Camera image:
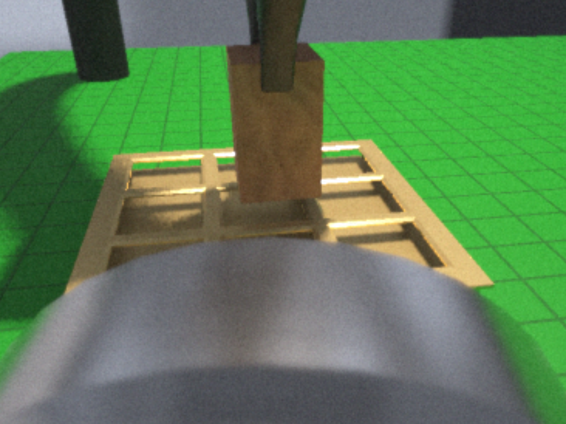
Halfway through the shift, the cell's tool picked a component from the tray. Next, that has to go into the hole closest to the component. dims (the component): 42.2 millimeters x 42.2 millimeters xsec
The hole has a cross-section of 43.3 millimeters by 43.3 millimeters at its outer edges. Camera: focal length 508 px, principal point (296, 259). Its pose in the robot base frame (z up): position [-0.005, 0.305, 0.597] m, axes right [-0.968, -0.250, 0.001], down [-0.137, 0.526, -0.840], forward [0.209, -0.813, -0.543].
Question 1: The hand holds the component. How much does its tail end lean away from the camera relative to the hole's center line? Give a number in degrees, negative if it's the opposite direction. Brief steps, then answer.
If it were straight, the component would be seen about 66° from end-on
It's seen about 65° from end-on
Its tail end leans 66 - 65 = 1° toward the camera, so its tip points away from the camera
Final answer: -1
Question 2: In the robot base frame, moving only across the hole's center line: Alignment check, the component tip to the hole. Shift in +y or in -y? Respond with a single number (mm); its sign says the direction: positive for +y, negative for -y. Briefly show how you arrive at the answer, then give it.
Move right ≈ -8.3 mm, along [-0.95, -0.31, 0.00]
Move away from the camera ≈ -9.2 mm, along [0.31, -0.95, 0.00]
y: -8.3 × -0.31 + -9.2 × -0.95 = 11.3 mm
Final answer: 11.3
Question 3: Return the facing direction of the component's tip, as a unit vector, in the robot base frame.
[0.00, -0.01, -1.00]
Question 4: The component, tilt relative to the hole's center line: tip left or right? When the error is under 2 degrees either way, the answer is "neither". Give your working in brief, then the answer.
Tip at (276, 183)
30 mm back along its center line: (274, 131)
If it were straight, that would be at (274, 130)
The difference has a component of 0.4 px left
At about 1.92 px/mm, that's 0.4 / 1.92 = 0.2 mm
Its tail end leans asin(0.2 / 30) = 0° that way
Final answer: neither
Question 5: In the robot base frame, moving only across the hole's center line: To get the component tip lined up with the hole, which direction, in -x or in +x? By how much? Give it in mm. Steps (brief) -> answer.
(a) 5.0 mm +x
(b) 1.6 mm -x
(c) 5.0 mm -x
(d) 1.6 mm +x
Move right ≈ -8.3 mm, along [-0.95, -0.31, 0.00]
Move away from the camera ≈ -9.2 mm, along [0.31, -0.95, 0.00]
x: -8.3 × -0.95 + -9.2 × 0.31 = 5.0 mm
Final answer: a
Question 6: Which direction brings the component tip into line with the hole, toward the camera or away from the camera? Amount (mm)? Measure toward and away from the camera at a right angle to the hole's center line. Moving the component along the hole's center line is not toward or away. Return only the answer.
toward, 9.2 mm
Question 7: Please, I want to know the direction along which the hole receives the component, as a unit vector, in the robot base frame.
[0.00, 0.00, -1.00]
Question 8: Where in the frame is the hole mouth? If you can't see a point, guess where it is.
(261, 202)
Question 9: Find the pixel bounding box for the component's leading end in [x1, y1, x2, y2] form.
[235, 166, 321, 204]
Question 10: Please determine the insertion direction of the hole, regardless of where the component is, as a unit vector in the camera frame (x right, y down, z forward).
[0.00, 0.84, 0.54]
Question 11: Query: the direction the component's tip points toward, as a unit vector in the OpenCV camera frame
[0.00, 0.83, 0.55]
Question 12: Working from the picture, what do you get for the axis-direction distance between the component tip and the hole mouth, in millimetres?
6.8 mm
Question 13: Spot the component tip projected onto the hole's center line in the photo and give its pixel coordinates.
(261, 191)
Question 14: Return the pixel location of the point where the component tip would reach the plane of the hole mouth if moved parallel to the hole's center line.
(276, 194)
